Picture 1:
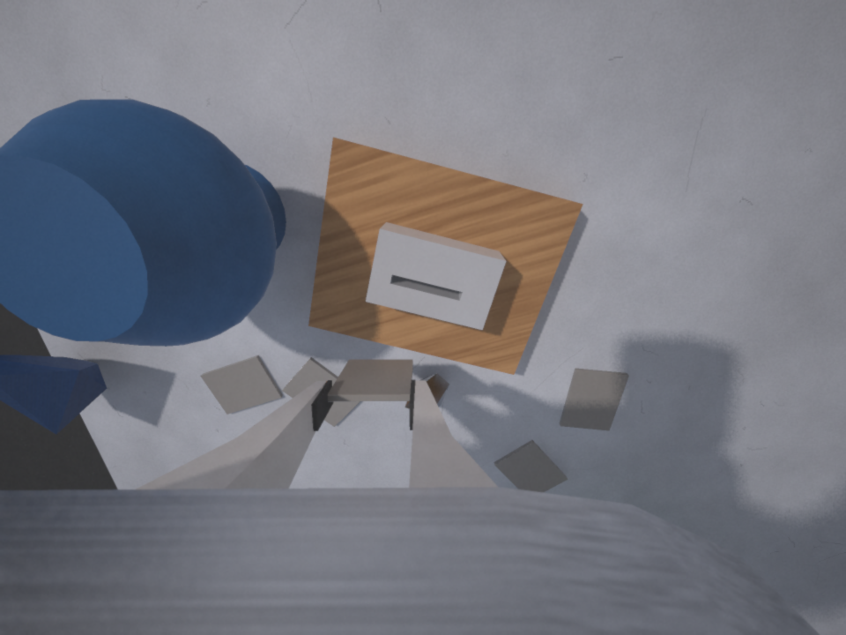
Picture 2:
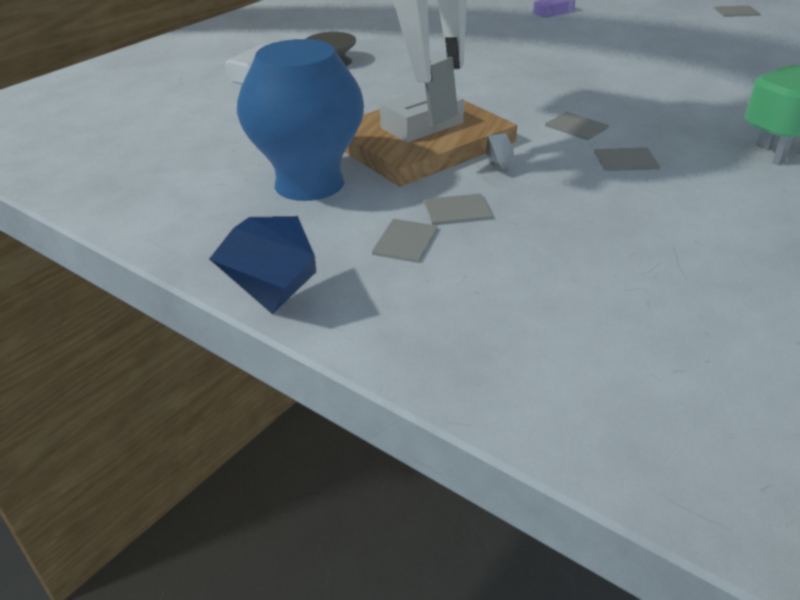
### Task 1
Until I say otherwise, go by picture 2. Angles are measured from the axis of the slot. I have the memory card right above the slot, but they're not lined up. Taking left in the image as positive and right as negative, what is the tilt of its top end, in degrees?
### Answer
7°
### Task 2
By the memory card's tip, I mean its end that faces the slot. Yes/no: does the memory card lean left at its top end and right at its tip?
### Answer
yes
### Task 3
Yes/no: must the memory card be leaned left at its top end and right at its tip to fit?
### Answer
no
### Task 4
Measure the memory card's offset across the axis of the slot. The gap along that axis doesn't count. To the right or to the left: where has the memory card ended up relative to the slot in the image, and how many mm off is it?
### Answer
To the right, 13 mm
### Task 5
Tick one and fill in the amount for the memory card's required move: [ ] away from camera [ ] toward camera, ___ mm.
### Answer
Away from camera, 31 mm
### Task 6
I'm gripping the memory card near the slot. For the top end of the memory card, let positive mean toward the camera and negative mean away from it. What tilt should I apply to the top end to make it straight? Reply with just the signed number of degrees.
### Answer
9
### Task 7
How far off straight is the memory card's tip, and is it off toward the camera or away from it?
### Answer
9°, toward the camera
